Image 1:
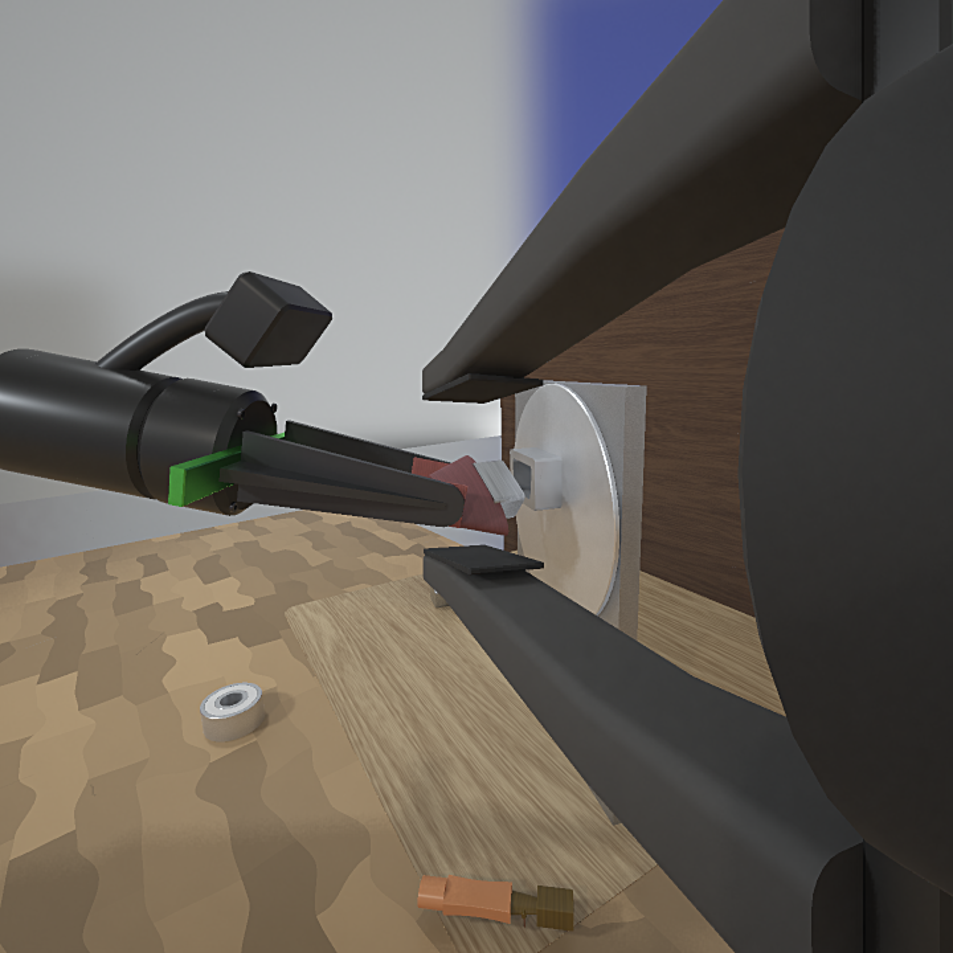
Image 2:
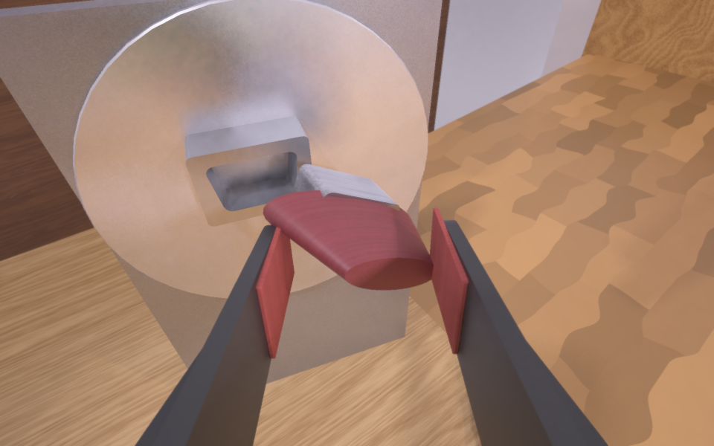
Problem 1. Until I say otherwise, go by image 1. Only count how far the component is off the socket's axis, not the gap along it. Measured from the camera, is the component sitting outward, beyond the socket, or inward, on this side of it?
Inward

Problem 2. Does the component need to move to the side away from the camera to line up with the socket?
Yes

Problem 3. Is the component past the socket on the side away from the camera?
No

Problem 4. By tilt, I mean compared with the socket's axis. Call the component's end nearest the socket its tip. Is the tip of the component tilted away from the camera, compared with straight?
Yes

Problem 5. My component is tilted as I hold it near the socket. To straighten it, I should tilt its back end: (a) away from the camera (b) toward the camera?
a

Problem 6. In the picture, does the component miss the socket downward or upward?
It misses downward in the picture.

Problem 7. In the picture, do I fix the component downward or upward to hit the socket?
Fix it upward in the picture.

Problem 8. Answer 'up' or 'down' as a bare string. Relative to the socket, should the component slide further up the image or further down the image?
up

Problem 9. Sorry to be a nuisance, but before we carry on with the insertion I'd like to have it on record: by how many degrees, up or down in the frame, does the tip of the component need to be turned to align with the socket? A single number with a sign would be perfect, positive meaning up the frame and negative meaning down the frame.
-2°

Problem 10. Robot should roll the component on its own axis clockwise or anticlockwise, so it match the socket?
anticlockwise
